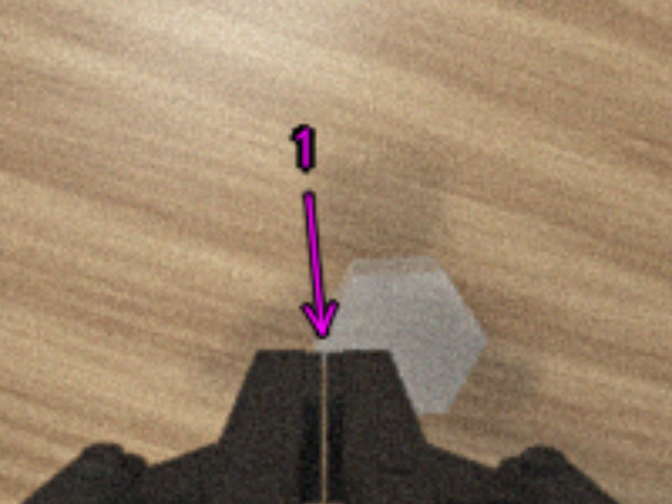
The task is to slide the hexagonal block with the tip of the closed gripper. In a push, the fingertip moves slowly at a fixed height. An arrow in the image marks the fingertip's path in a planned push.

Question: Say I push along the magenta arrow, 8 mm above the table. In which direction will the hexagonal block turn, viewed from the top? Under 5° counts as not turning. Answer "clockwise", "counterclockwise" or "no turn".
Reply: counterclockwise

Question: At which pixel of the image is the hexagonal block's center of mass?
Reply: (398, 335)

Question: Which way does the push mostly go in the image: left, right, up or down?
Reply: down
